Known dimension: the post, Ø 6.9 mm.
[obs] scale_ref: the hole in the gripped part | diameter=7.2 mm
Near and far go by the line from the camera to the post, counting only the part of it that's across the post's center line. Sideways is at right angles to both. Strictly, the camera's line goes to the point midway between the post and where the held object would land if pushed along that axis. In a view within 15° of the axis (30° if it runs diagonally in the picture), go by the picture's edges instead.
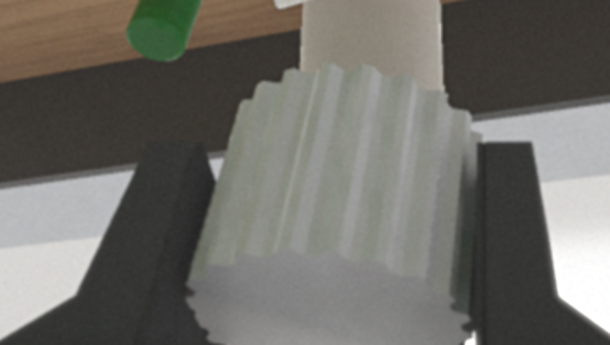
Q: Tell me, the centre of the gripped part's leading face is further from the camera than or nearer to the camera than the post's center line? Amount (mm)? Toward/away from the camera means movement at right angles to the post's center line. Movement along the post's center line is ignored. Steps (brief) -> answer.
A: Leading end at [361, 148], post at [154, 43]
Gap along the axis ≈ 5.1 mm
Pushed straight on, it lands at [366, 117]
Its miss has a component of 18.4 px further from the camera
Scale that way ≈ 5.44 px/mm
Offset = 18.4 / 5.44 = 3.4 mm
Final answer: Further, 3.4 mm
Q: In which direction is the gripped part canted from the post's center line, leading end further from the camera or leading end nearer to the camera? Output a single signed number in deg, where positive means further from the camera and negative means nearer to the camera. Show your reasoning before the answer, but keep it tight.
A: Leading end at [361, 148]
20 mm back along its center line: [335, 292]
If it were straight, that would be at [340, 288]
The difference has a component of 5.0 px further from the camera
At about 4.85 px/mm, that's 5.0 / 4.85 = 1.0 mm
Its rear end leans asin(1.0 / 20) = 3° that way, so its leading end points nearer to the camera
Final answer: -3
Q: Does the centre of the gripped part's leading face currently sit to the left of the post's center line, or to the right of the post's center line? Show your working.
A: Leading end at [361, 148], post at [154, 43]
Gap along the axis ≈ 5.1 mm
Pushed straight on, it lands at [366, 117]
Its miss has a component of 223.9 px to the right
Scale that way ≈ 8.4 px/mm
Offset = 223.9 / 8.4 = 26.7 mm
Final answer: Right
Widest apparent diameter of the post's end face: 51 px
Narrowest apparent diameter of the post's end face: 32 px
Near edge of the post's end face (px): [156, 27]
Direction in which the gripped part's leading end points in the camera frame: [0.06, -0.78, 0.63]
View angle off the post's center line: 48°
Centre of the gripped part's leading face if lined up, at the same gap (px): [142, 74]
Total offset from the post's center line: 26.9 mm
